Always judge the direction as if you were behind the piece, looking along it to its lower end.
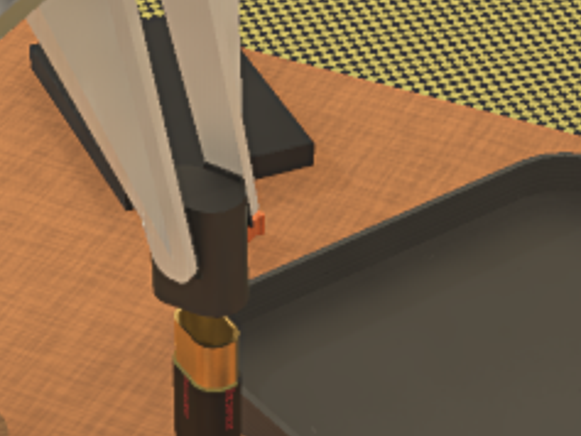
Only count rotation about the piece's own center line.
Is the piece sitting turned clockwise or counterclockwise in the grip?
counterclockwise
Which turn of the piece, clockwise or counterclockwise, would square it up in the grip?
clockwise
